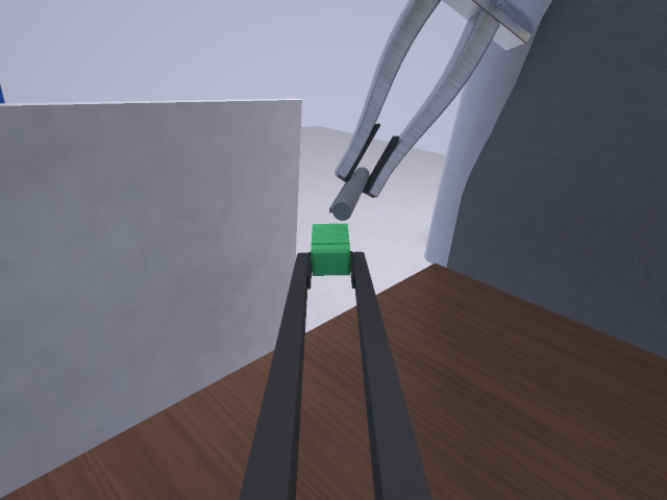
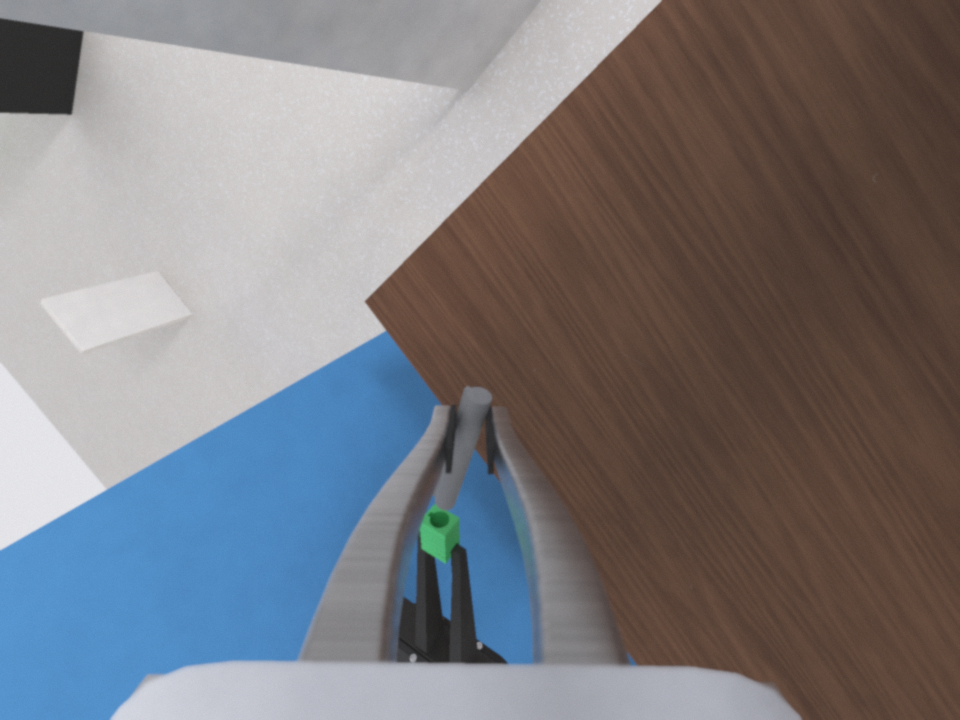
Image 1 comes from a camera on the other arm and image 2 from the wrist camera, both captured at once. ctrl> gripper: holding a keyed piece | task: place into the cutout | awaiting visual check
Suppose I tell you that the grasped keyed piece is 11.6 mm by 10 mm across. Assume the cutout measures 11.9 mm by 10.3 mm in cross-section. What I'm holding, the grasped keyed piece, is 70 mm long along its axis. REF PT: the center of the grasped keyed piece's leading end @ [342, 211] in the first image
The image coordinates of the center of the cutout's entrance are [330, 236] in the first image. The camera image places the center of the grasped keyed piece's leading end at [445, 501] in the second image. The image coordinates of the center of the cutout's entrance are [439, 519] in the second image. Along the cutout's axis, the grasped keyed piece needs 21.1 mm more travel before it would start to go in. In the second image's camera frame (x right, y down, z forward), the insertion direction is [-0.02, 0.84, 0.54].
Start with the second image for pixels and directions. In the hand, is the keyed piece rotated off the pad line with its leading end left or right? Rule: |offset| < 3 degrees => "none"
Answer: Left
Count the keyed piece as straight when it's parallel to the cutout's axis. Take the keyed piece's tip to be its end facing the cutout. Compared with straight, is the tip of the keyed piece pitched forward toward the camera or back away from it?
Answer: The tip is pitched back away from the camera.
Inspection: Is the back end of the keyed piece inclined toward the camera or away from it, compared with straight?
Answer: The back end is inclined 5° toward the camera.
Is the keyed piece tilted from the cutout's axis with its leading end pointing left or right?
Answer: Left
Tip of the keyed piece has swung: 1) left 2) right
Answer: 1
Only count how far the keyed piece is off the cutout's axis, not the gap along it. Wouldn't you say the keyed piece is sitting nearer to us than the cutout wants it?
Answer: Yes
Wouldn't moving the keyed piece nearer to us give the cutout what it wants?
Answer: No
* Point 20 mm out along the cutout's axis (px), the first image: [330, 217]
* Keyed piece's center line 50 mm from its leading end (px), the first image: [357, 183]
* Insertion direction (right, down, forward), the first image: [0.02, 0.50, -0.87]
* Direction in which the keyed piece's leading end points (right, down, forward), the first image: [-0.21, 0.43, -0.88]
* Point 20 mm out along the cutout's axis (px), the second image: [438, 493]
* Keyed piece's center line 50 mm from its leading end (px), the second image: [468, 430]
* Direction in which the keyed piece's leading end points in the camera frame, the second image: [-0.24, 0.78, 0.58]
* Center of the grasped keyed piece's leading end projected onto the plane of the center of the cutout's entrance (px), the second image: [446, 528]
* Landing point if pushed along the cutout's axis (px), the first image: [343, 230]
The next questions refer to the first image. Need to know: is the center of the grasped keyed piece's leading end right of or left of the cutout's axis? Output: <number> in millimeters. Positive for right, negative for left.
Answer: 6
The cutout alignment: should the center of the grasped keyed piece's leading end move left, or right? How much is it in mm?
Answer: Left, 6 mm
